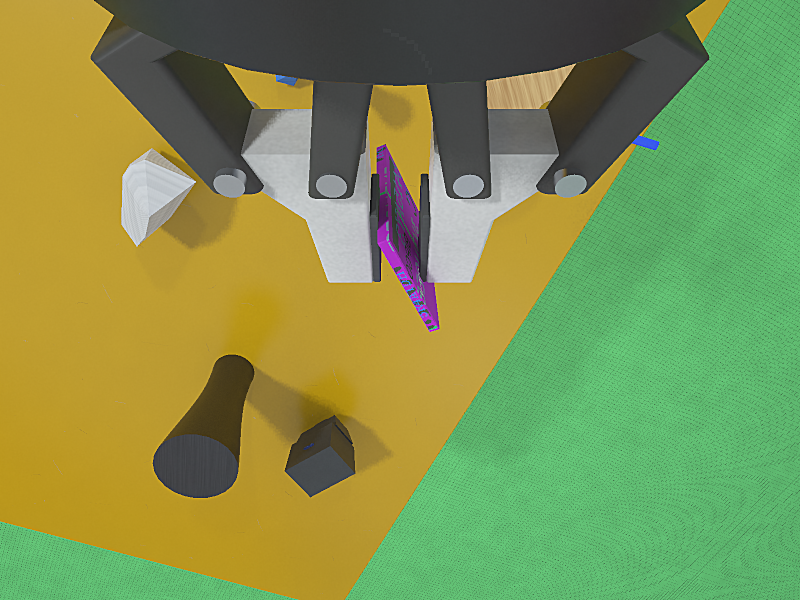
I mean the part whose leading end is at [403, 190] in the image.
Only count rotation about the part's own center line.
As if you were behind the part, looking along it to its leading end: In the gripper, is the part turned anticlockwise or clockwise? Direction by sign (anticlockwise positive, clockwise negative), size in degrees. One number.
23
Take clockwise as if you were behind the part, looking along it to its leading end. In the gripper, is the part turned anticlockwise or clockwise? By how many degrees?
Anticlockwise, 23°
